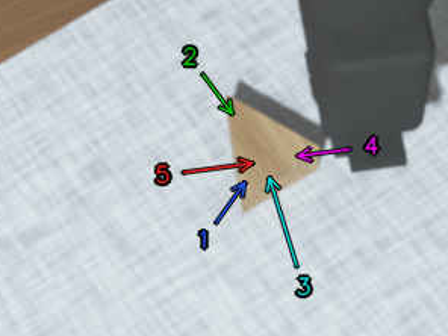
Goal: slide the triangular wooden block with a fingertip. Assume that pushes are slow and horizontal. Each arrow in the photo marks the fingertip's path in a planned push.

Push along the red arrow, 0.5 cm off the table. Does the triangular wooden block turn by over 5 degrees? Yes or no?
No
